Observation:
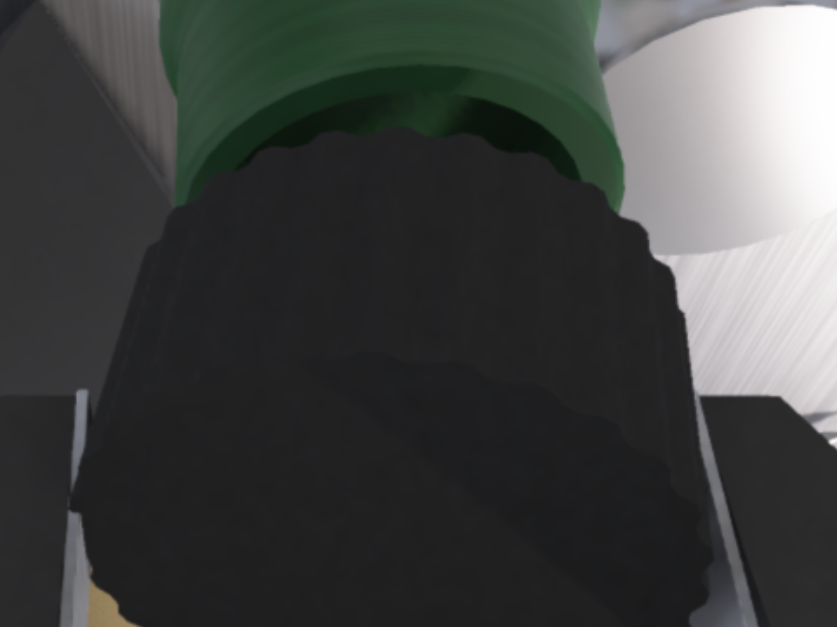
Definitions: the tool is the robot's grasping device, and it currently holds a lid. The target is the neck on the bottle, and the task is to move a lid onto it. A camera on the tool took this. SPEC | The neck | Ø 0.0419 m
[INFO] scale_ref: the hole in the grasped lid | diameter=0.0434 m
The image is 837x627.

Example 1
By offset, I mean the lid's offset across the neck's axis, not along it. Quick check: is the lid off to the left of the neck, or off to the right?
It's off to the left.
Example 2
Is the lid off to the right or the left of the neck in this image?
The left
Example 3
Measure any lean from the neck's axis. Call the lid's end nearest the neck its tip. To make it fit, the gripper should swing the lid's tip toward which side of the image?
Left
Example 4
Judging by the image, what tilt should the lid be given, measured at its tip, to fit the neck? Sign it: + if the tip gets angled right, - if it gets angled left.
-8°
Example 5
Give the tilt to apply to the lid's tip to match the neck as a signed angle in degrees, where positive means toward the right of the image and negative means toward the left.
-8°
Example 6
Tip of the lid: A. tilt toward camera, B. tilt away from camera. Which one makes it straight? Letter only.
A
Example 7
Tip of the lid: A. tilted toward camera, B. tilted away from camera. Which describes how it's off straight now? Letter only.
B
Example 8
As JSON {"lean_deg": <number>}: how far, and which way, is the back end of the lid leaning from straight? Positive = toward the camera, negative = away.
{"lean_deg": 10}
